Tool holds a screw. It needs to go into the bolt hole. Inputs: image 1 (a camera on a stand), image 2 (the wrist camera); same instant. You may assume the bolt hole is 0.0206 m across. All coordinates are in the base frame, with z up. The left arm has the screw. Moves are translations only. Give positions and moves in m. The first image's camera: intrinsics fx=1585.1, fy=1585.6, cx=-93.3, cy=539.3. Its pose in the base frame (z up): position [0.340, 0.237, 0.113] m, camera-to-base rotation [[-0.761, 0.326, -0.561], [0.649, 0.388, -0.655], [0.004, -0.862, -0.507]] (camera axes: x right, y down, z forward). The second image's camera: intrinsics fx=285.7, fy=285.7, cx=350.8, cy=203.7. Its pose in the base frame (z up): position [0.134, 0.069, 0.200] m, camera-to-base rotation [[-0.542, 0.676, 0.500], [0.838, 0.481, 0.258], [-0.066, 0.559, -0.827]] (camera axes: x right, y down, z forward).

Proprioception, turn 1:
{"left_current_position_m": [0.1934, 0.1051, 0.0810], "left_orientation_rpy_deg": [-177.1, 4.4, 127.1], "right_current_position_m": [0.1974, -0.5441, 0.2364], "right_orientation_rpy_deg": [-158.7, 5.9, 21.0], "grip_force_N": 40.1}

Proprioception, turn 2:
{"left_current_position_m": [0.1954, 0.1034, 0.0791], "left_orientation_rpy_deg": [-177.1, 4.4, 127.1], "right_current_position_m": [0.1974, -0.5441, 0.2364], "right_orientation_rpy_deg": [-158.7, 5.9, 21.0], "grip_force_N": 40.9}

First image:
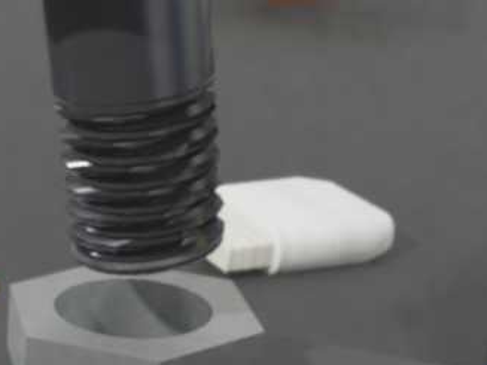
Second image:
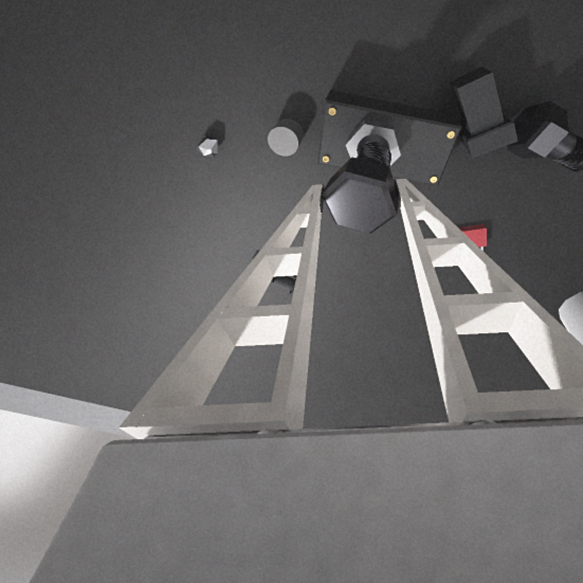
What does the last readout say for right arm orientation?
[-158.7, 5.9, 21.0]

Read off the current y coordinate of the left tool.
0.1034
